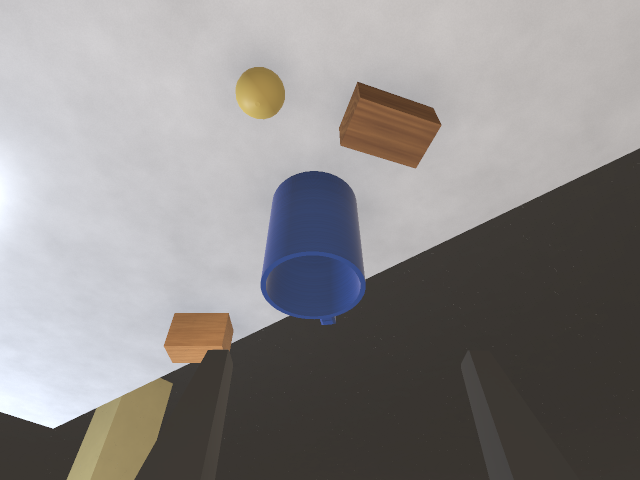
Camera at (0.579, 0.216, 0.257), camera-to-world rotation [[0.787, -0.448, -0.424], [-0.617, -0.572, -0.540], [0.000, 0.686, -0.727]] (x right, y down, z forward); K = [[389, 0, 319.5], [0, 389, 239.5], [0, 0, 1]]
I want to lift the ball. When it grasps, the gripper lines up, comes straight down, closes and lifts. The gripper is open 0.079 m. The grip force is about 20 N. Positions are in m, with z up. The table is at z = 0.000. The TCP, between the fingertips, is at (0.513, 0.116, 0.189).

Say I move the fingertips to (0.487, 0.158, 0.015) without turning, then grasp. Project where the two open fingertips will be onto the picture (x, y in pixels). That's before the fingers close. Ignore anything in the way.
(200, 95) and (324, 95)

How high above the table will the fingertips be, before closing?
0.015 m

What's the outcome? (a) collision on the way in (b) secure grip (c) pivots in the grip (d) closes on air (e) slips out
b

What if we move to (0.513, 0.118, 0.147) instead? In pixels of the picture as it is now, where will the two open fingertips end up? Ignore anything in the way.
(244, 263) and (435, 264)

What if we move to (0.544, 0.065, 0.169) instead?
(382, 338) and (573, 339)

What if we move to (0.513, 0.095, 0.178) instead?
(276, 352) and (479, 353)

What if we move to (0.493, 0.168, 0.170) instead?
(82, 257) and (325, 258)

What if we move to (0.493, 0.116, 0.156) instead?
(211, 301) and (399, 302)

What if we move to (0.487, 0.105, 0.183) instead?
(210, 375) and (410, 375)

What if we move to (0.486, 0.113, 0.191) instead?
(185, 389) and (400, 389)

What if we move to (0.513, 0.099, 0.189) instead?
(266, 376) and (484, 376)
